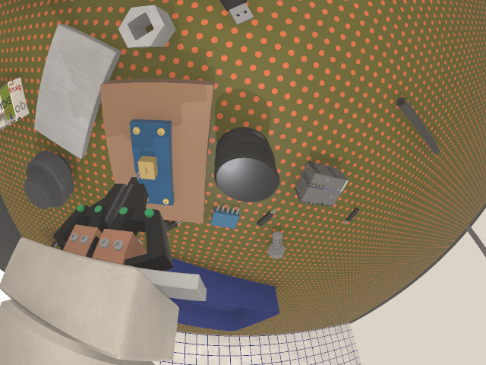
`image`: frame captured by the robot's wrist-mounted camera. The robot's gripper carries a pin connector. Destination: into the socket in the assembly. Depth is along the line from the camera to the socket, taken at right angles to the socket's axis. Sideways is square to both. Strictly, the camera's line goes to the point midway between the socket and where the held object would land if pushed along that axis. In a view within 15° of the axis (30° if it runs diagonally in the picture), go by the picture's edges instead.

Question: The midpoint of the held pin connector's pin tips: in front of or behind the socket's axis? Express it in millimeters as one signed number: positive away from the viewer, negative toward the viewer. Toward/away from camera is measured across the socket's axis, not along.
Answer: -2.2

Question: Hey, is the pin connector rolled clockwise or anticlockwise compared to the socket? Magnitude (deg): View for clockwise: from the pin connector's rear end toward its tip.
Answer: Can't tell exactly from this view: somewhere between 13° clockwise and 51° anticlockwise. I'd look again from closer, or from another side.

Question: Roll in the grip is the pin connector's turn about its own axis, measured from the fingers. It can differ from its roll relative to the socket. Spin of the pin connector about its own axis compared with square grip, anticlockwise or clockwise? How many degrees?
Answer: Unclear from this view: probably between 44° clockwise and 20° anticlockwise. I'd look again from closer, or from another side.

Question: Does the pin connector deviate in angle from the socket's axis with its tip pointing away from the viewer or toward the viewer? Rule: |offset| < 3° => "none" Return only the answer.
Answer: Toward

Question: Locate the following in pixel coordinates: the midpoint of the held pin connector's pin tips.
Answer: (139, 173)

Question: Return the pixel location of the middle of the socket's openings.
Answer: (146, 170)

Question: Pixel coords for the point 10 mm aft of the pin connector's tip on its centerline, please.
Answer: (133, 183)

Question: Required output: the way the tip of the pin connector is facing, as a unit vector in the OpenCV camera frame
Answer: [0.00, -0.67, 0.74]

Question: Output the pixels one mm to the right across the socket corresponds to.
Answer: 1.4

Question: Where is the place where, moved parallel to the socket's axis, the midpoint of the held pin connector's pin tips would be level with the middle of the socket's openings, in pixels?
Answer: (143, 166)

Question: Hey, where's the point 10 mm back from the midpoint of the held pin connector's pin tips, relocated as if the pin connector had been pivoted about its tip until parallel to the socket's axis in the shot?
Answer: (134, 182)
